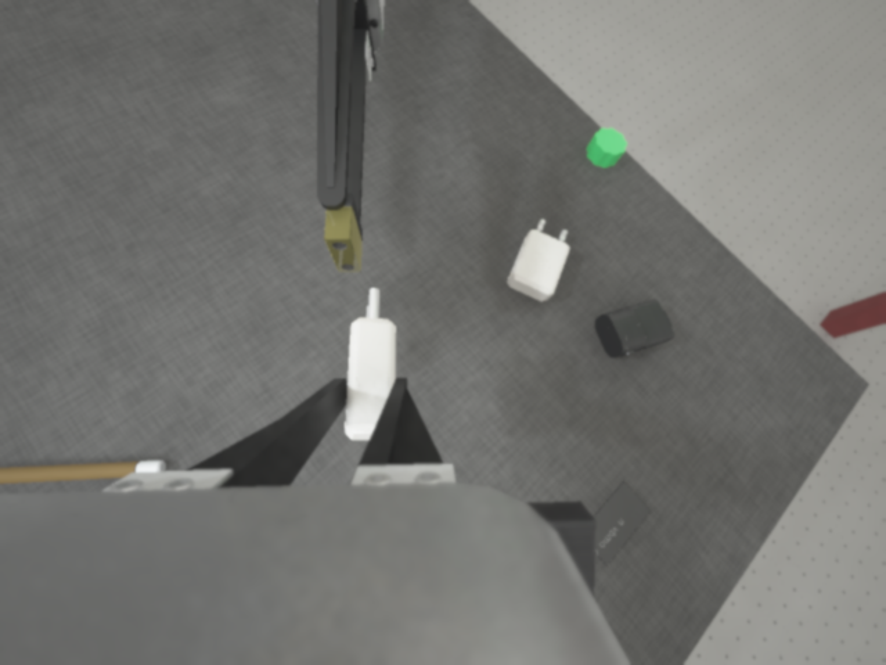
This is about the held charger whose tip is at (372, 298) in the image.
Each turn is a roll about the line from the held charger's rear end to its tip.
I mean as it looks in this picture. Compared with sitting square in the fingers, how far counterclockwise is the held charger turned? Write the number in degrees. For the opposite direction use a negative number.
-12
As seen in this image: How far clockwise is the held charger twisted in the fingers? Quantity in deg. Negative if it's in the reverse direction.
12
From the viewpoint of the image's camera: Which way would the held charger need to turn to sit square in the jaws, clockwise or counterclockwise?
Counterclockwise
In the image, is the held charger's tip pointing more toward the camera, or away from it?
Away
